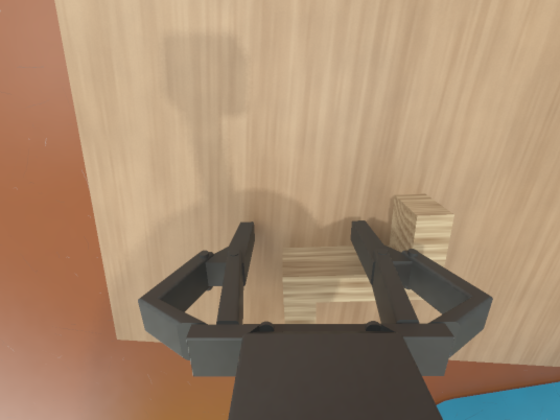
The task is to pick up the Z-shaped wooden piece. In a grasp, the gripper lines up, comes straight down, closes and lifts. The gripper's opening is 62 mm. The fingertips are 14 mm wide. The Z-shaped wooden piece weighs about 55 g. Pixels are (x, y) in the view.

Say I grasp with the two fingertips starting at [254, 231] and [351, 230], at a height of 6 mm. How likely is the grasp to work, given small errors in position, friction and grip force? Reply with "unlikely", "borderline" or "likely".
unlikely
